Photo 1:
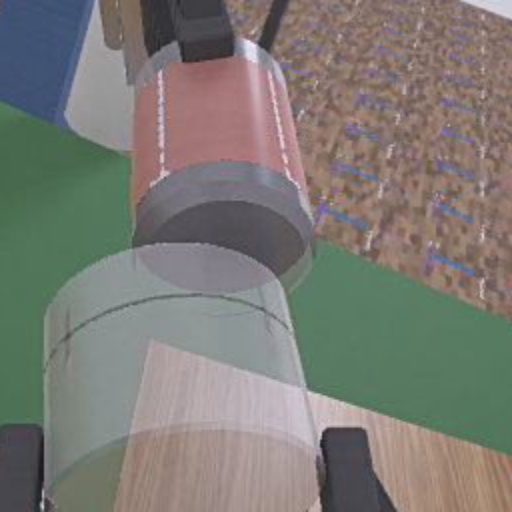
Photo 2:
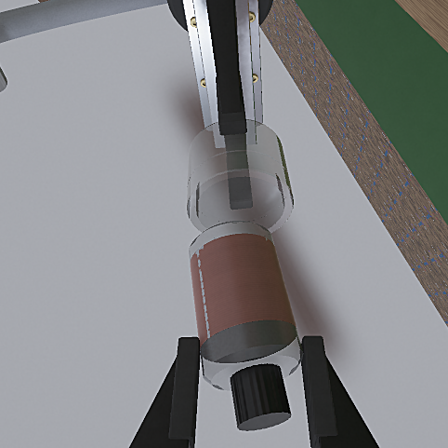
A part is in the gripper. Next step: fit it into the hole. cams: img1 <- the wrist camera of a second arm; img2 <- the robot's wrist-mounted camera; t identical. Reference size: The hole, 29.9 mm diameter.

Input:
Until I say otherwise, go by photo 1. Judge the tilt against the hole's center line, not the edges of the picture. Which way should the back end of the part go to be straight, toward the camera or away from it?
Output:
Toward the camera, by 6°.
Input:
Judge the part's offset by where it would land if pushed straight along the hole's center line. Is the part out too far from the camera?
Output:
No
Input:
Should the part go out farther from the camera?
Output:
Yes
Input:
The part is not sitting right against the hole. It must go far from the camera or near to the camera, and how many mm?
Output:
Far from the camera, by 3.4 mm.
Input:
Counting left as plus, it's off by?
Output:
-10.0 mm
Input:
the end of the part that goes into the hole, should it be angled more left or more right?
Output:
right
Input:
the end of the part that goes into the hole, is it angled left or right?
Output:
left
